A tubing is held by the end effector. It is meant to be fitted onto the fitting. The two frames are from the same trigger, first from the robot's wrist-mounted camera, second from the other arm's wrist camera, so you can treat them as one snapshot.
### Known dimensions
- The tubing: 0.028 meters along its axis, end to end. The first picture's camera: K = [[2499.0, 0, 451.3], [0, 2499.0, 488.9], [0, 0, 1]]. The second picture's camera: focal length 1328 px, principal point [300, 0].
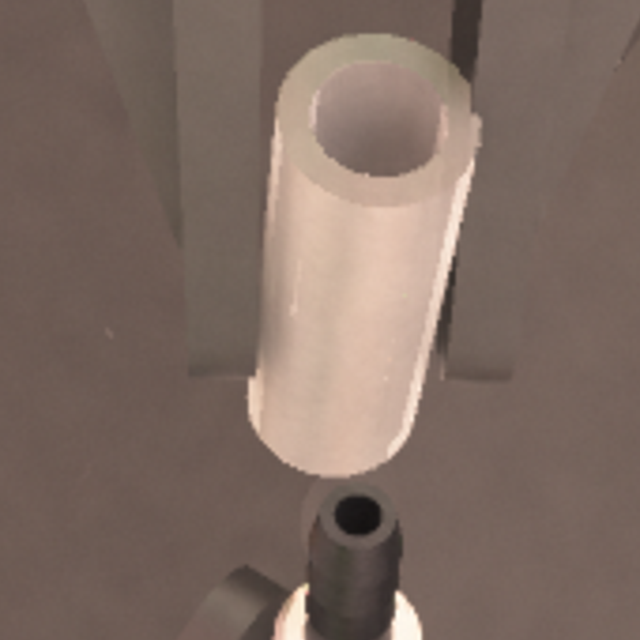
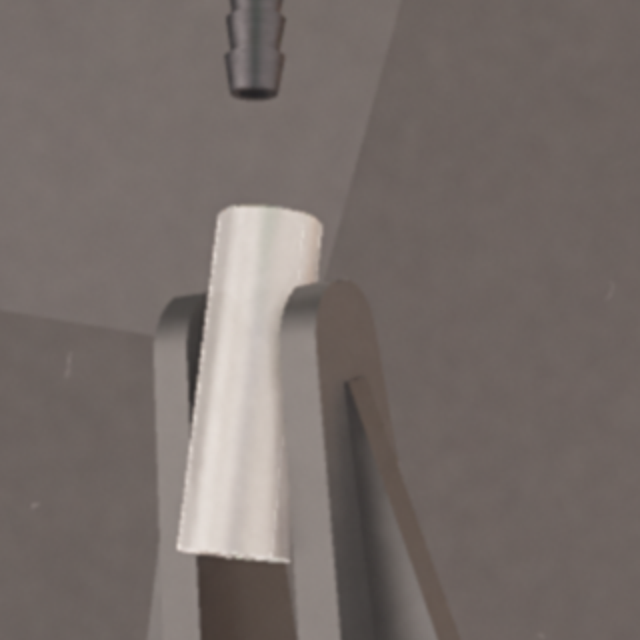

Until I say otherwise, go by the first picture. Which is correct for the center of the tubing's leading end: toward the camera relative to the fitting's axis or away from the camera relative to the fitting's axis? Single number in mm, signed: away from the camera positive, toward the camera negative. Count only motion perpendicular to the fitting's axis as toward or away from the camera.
0.0
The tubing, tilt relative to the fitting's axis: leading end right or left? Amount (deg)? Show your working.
Leading end at [331, 403]
20 mm back along its center line: [364, 209]
If it were straight, that would be at [345, 176]
The difference has a component of 21.2 px right
At about 21.26 px/mm, that's 21.2 / 21.26 = 1.0 mm
Its back end leans asin(1.0 / 20) = 3° that way, so its leading end points left
Answer: 3 degrees left
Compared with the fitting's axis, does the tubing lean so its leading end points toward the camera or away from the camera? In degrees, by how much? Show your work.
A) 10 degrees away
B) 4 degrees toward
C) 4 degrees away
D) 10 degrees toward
If it were straight, the tubing would be seen about 32° from end-on
It's seen about 28° from end-on
Its back end leans 32 - 28 = 4° toward the camera, so its leading end points away from the camera
Answer: C
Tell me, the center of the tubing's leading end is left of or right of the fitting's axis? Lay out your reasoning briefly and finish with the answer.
Leading end at [331, 403], fitting at [358, 515]
Gap along the axis ≈ 11.8 mm
Pushed straight on, it lands at [324, 512]
Its miss has a component of 33.7 px left
Scale that way ≈ 17.2 px/mm
Offset = 33.7 / 17.2 = 2.0 mm
Answer: Left
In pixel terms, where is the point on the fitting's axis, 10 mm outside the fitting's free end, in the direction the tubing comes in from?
[366, 424]
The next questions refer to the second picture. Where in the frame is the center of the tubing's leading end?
[270, 218]
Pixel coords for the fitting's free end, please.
[254, 93]
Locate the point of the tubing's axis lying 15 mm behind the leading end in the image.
[251, 392]
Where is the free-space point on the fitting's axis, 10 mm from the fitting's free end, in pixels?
[251, 200]
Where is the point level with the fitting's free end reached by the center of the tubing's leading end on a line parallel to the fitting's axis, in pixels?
[272, 91]
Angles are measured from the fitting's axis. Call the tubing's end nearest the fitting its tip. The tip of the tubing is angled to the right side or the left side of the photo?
It is angled to the right side.
